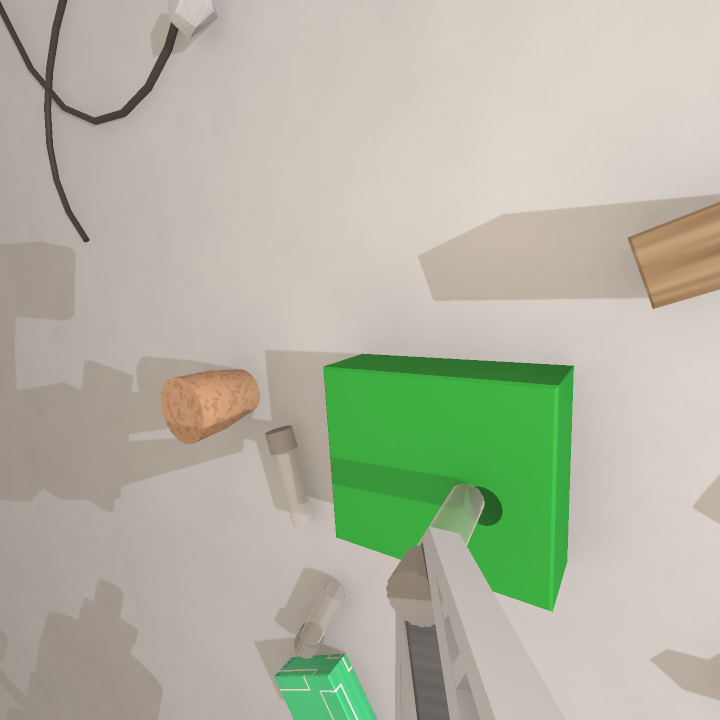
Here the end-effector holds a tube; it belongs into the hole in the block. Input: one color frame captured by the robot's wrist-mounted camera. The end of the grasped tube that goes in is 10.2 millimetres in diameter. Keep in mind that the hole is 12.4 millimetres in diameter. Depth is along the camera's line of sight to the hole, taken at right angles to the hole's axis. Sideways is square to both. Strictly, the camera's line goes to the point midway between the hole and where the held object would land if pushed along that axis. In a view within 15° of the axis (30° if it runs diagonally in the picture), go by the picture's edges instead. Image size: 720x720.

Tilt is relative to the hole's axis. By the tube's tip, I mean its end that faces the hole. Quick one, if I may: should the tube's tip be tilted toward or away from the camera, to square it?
Toward
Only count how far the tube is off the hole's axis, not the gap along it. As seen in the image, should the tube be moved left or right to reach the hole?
Right
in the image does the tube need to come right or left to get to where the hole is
right
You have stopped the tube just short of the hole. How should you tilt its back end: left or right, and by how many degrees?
Left, 5°
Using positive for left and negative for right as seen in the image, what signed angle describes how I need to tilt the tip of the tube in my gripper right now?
-5°
